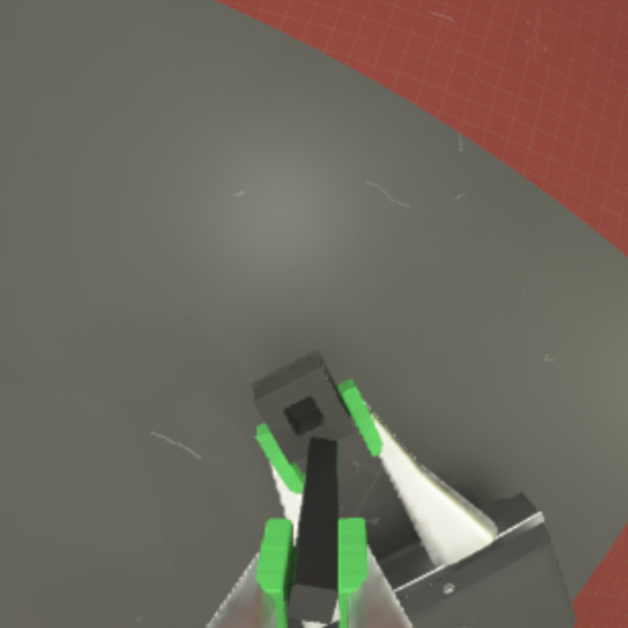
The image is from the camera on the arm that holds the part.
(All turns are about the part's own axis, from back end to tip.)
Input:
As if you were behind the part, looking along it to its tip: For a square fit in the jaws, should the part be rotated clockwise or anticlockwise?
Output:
anticlockwise
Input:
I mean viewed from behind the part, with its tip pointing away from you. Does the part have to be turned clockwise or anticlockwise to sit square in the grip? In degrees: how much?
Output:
12 deg anticlockwise
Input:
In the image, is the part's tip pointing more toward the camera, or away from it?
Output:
away
